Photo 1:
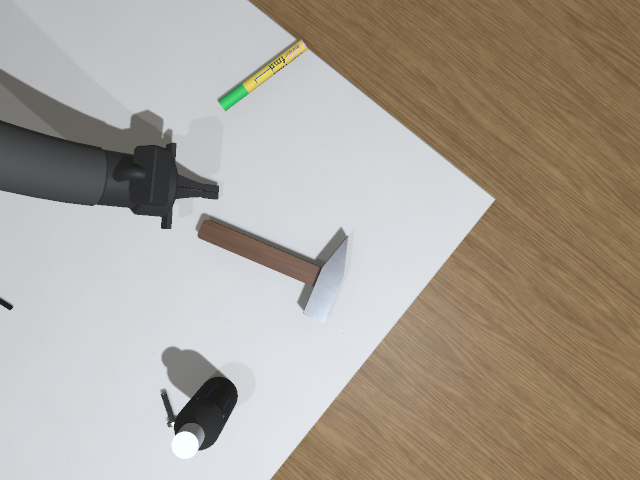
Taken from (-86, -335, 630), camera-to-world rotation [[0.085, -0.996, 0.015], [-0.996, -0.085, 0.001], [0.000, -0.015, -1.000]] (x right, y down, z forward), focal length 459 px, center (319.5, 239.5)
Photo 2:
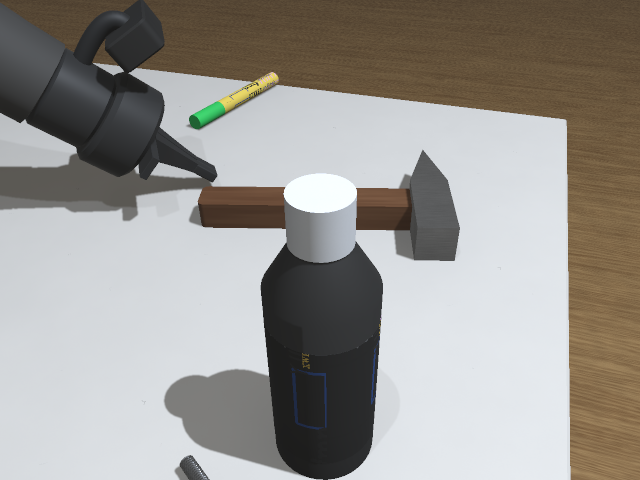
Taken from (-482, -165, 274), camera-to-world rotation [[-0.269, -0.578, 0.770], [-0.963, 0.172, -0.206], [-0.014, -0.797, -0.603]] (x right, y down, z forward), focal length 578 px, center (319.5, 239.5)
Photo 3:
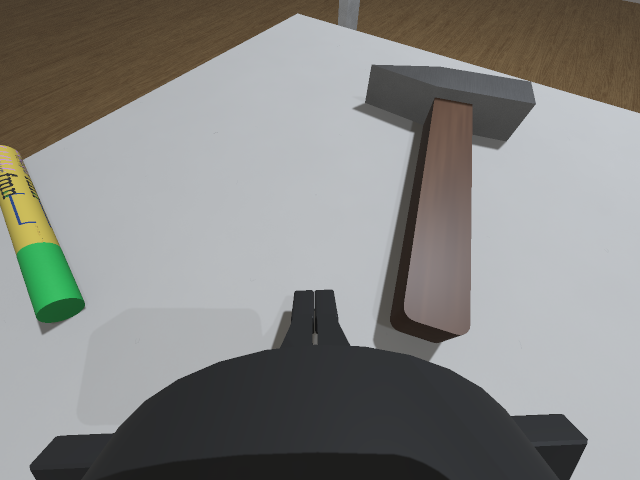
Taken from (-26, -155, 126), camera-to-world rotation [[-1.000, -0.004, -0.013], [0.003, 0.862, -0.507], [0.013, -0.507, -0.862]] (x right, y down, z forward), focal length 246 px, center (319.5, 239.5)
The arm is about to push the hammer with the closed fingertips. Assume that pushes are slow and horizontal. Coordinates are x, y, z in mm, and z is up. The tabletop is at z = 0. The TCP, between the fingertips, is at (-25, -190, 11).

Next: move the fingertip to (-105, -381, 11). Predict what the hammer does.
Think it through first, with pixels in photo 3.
The push goes from (314, 297) to (408, 83).
In photo 3, it goes mostly up.
The center of mass is at (453, 107). Projected to the push's height, it's at (451, 111).
The push's line passes left of the center of mass.
Pushing up, left of the center of mass, turns it clockwise.
Answer: It slides, and turns clockwise by about 30° (seen from above).

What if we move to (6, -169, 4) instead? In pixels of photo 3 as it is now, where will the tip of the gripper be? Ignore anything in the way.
(246, 348)

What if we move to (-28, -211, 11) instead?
(319, 258)
